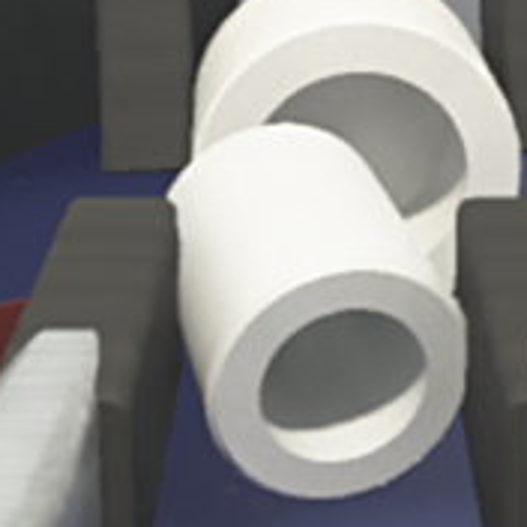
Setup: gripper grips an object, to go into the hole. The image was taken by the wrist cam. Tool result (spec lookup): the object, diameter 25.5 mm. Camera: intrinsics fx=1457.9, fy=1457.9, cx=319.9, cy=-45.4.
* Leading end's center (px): (271, 230)
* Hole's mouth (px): (357, 176)
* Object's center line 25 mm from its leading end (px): (330, 356)
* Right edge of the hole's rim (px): (467, 158)
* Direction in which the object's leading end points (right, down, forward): [-0.25, -0.30, 0.92]
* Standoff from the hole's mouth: 12 mm
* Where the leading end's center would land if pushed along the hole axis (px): (267, 186)
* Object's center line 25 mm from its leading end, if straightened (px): (282, 347)
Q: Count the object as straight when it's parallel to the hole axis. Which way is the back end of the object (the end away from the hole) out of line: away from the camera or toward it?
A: Away from the camera
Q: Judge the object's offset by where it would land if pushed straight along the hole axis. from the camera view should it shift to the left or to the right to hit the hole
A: to the right
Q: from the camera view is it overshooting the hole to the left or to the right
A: to the left
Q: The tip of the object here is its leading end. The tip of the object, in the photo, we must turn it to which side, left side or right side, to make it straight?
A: right
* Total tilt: 11°
